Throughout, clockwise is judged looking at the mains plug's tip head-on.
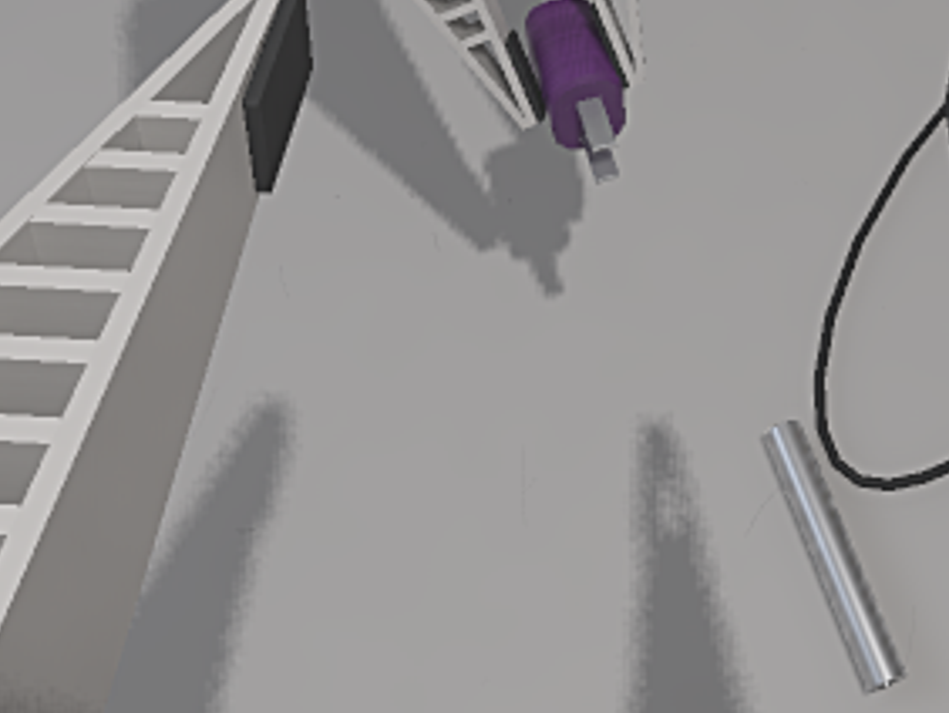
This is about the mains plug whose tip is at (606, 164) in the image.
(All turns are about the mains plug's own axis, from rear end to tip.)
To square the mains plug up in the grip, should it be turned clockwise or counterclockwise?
Counterclockwise

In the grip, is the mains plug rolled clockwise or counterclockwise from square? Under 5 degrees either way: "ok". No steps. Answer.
Clockwise
